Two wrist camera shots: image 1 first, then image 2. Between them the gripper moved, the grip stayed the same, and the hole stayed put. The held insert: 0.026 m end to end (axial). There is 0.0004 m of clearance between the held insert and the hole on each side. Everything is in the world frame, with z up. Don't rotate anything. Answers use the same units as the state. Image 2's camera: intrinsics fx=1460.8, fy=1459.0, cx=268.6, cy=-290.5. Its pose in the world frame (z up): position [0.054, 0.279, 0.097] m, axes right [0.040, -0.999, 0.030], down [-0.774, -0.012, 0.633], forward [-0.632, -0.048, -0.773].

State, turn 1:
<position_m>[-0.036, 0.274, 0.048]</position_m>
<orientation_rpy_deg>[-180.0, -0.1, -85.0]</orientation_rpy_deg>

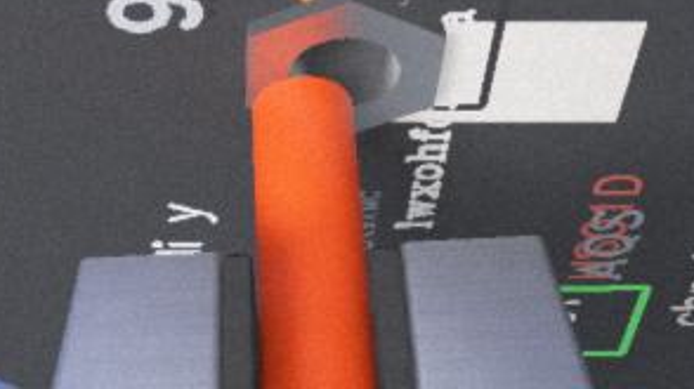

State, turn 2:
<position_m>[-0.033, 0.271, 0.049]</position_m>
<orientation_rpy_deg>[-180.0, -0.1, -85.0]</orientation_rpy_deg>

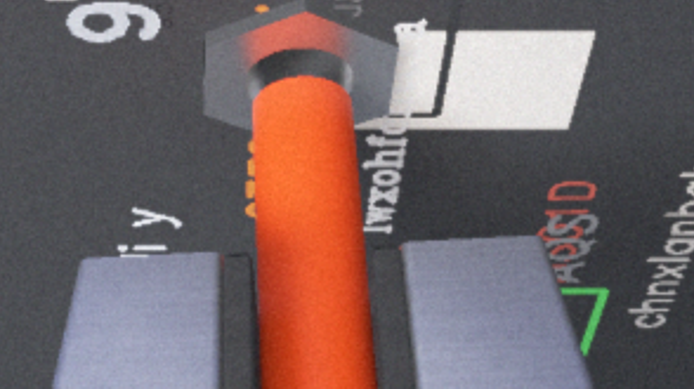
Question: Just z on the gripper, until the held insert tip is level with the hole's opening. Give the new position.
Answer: [-0.033, 0.271, 0.048]
